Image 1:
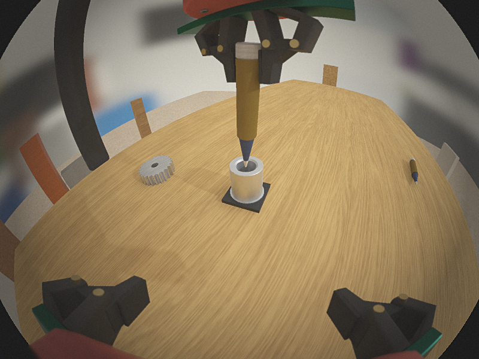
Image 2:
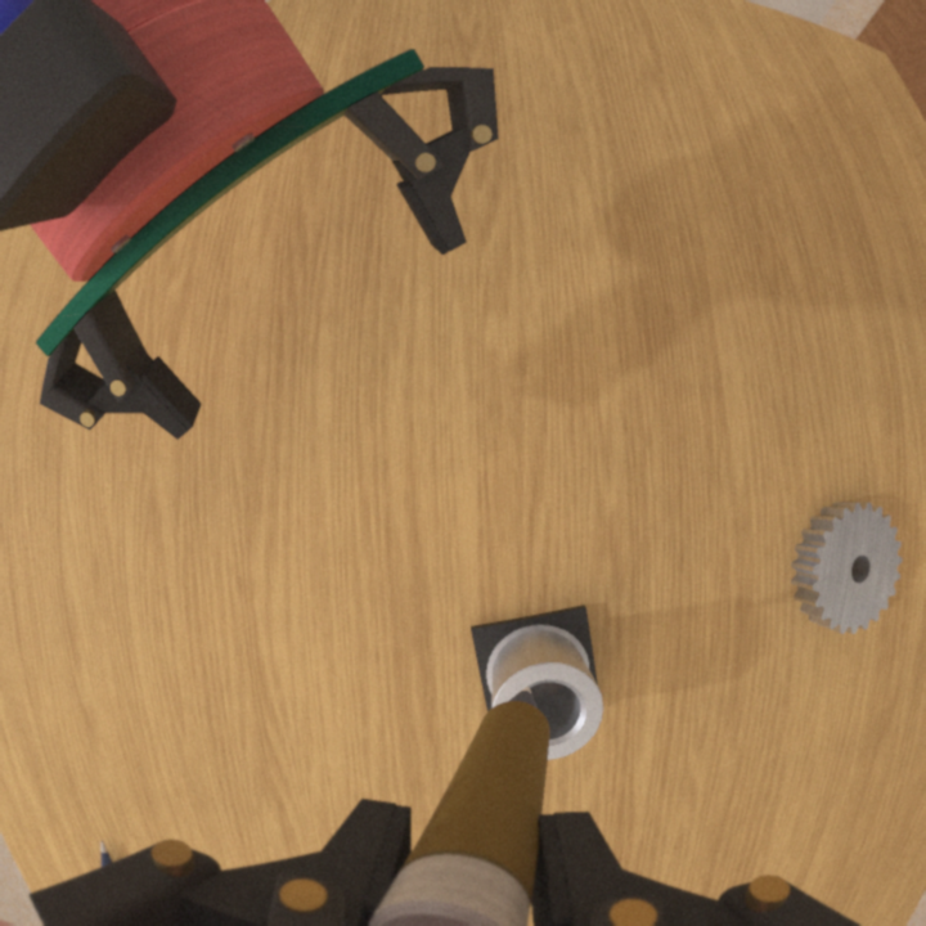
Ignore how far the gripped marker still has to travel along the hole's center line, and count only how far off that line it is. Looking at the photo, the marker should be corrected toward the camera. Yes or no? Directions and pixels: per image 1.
No
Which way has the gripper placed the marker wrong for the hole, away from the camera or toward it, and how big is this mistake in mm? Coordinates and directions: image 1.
Toward the camera, 14.2 mm.
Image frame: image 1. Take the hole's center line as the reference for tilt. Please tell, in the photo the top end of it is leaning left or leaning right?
right
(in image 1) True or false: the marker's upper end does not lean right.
false
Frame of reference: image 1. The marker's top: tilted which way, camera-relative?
Toward the camera.
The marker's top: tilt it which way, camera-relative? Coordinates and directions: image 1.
Away from the camera.
